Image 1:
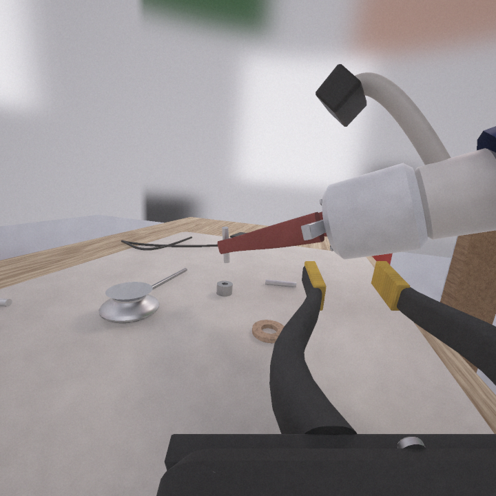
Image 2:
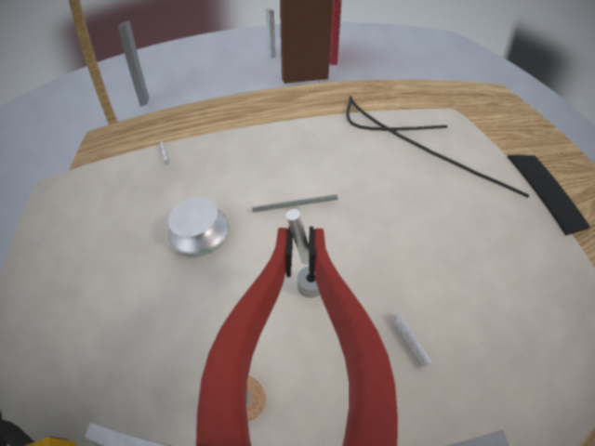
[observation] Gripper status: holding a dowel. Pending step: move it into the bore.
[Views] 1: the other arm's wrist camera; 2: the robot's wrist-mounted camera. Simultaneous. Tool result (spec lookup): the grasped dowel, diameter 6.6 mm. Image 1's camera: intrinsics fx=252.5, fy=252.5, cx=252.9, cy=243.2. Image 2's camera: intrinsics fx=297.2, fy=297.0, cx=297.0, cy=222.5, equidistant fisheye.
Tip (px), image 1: [226, 261]
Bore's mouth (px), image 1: [224, 283]
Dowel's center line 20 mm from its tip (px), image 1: [226, 244]
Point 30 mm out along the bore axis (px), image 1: [226, 258]
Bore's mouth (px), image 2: [311, 277]
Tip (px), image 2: [306, 259]
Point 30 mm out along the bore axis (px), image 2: [313, 252]
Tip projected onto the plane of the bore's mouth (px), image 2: [305, 282]
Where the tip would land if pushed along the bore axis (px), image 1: [225, 285]
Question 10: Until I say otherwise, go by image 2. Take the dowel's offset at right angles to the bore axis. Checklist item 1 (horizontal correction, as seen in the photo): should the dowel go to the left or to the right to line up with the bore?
Right
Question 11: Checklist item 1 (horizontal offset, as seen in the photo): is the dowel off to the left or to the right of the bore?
Left
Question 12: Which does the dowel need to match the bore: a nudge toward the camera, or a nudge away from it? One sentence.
It needs a nudge away from the camera.
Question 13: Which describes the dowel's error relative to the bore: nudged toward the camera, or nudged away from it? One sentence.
It's nudged toward the camera.
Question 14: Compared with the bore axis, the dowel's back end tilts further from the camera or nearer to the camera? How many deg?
1.3 deg nearer
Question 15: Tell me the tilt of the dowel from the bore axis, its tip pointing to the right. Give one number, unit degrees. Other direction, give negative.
+10.6
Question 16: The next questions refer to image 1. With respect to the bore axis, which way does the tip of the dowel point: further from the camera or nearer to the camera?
Further
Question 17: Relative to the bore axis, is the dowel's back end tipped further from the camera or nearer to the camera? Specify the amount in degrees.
9.2 deg nearer
